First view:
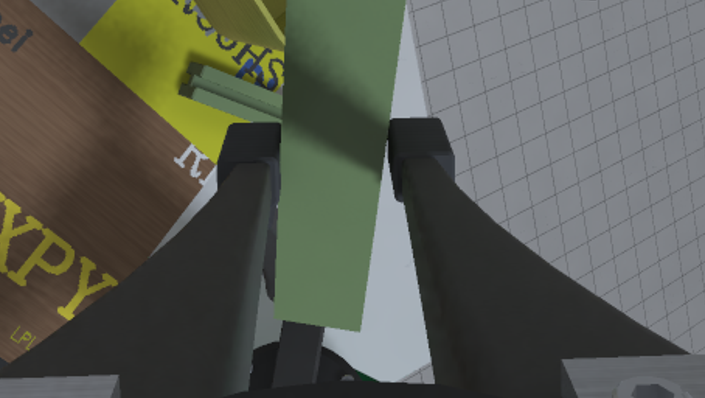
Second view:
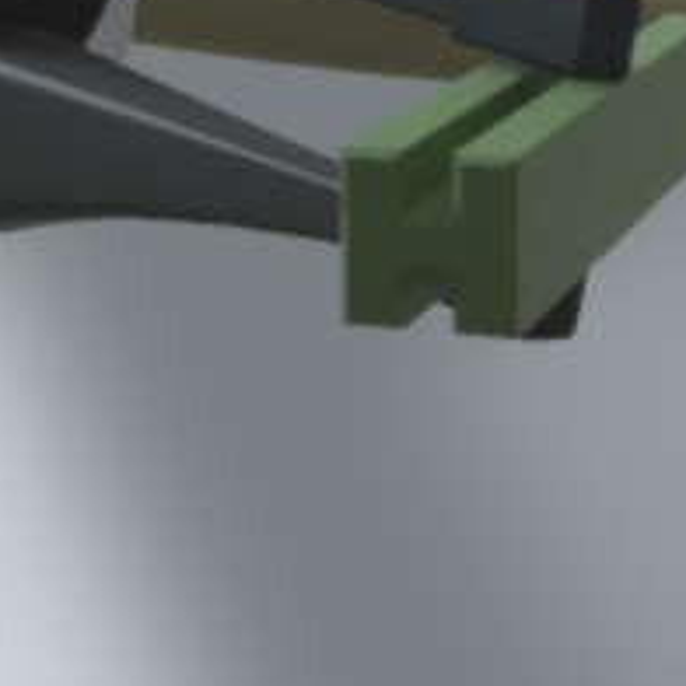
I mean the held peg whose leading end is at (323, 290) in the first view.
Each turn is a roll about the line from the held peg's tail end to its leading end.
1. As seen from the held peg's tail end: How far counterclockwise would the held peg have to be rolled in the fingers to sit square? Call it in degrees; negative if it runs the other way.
10

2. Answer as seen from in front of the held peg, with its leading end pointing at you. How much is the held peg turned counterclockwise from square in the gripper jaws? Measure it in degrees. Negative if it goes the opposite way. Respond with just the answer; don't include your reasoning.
10

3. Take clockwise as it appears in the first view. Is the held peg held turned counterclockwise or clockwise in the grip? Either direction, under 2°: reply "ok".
Clockwise

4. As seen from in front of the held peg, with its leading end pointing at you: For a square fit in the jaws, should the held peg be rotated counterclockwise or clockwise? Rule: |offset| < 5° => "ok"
Clockwise
